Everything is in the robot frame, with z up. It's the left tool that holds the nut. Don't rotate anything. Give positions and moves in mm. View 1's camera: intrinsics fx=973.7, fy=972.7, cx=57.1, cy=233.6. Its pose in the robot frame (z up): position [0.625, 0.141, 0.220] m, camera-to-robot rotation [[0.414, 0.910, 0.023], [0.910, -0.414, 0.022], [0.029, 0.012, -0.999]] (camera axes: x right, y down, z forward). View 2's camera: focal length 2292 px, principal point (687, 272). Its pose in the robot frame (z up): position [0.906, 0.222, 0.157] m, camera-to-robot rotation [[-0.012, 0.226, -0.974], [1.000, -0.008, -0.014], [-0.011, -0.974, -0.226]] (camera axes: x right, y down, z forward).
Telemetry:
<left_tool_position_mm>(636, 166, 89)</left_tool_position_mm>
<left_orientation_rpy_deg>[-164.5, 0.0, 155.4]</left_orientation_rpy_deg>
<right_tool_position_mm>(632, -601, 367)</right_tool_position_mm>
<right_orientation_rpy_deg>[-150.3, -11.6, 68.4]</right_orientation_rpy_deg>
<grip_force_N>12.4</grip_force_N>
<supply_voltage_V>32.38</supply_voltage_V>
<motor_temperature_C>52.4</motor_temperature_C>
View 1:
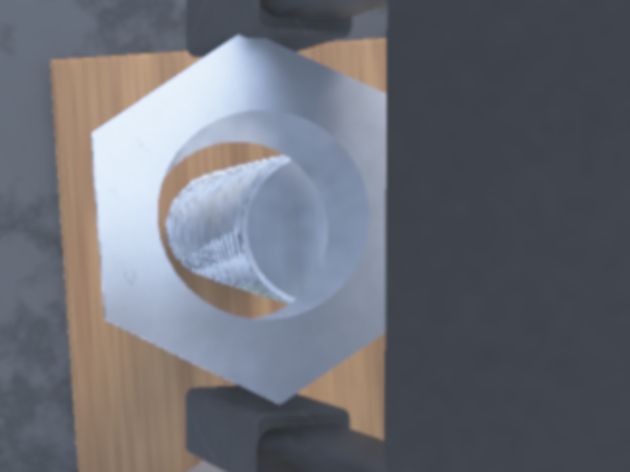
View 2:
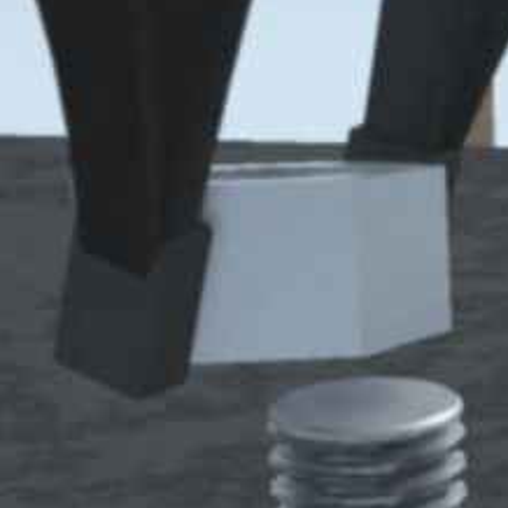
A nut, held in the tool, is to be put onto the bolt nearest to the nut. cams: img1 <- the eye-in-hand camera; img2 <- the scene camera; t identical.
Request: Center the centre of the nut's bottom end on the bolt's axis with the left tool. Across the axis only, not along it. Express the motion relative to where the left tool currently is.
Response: (6, 12, 0)
